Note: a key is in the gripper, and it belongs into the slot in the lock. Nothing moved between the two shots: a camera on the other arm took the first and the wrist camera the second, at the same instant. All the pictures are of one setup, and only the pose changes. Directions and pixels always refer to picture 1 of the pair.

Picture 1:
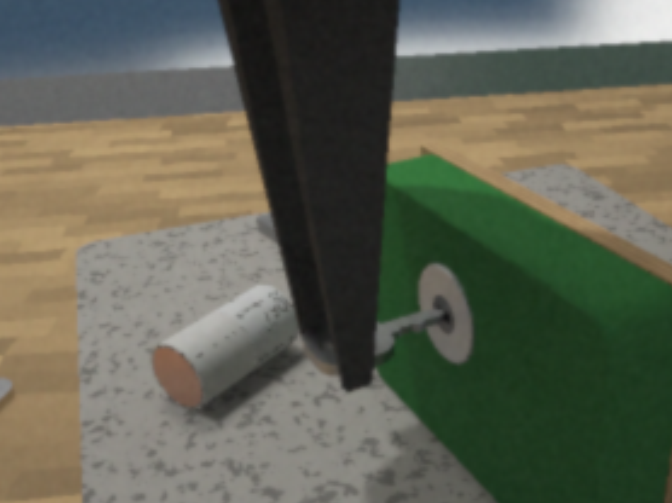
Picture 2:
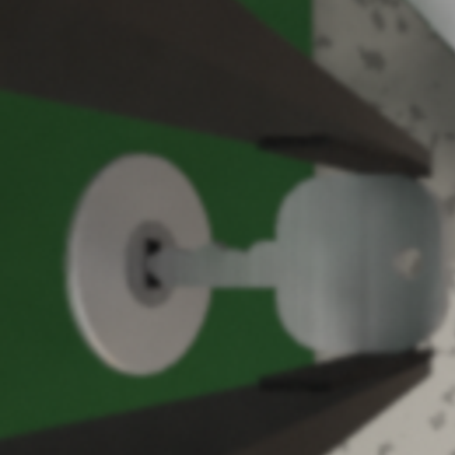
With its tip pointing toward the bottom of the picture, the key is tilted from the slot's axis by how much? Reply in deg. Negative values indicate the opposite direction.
0

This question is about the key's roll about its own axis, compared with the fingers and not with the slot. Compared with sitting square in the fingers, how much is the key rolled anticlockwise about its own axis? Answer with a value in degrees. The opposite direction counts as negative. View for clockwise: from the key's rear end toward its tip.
0

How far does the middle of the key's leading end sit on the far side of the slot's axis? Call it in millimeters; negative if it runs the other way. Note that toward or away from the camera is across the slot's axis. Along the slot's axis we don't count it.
0.0

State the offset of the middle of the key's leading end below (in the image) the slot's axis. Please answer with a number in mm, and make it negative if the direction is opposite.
0.0
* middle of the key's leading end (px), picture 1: (443, 314)

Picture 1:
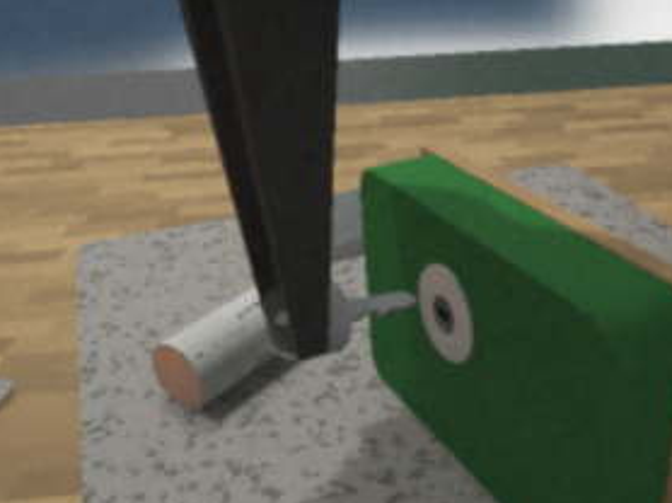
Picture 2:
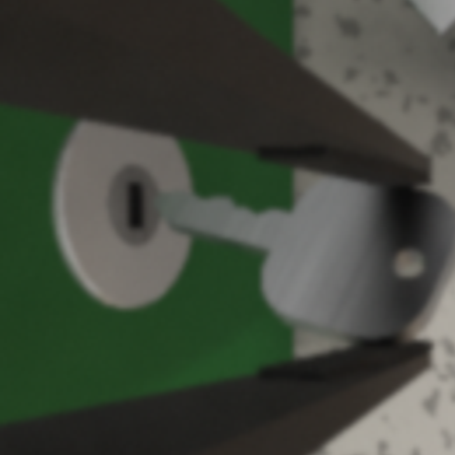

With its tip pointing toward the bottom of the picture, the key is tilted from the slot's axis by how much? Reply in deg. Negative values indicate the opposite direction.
+8

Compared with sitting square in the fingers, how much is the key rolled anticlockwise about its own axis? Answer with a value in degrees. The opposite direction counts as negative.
-32

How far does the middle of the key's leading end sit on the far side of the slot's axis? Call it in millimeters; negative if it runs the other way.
-3.7

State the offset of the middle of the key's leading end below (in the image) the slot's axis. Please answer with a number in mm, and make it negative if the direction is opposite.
-6.1
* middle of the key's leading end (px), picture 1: (414, 301)
